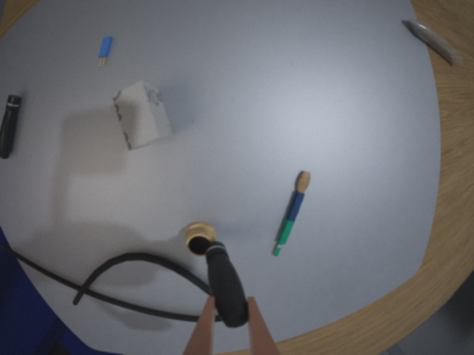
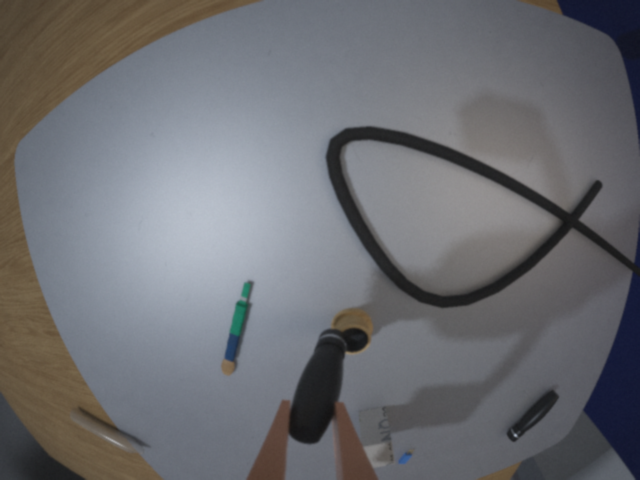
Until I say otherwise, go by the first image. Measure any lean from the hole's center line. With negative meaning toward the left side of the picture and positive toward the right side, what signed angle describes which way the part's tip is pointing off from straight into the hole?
-9°
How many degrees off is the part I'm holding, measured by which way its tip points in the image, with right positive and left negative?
-9°
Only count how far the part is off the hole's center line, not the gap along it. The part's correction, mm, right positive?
-9.8 mm
